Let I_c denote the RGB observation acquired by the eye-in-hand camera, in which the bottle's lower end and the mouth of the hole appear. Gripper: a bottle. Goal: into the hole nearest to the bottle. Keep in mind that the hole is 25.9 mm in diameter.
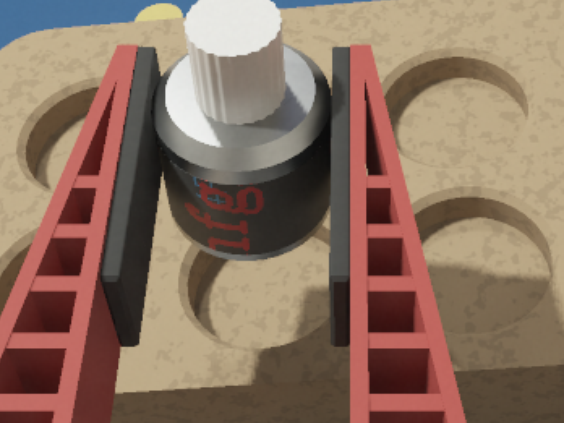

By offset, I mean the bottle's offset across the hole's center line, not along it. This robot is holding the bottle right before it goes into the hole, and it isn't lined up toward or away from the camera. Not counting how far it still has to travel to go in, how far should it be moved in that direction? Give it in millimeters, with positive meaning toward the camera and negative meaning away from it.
-4.1 mm
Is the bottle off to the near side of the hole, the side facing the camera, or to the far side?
near
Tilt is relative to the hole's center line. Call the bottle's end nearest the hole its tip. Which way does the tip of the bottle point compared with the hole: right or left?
Left
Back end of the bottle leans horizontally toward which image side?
Right
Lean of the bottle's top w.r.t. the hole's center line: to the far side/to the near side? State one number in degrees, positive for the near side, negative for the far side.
2
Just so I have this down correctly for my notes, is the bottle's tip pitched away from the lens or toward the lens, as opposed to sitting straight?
Away
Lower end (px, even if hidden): (252, 201)
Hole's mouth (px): (266, 272)
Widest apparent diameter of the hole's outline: 163 px
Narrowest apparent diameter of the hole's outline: 133 px
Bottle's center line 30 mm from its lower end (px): (236, 53)
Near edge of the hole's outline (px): (285, 339)
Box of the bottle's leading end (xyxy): [185, 150, 318, 256]
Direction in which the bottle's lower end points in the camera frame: [0.00, 0.65, 0.76]
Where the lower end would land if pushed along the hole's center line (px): (277, 291)
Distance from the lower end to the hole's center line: 4.2 mm
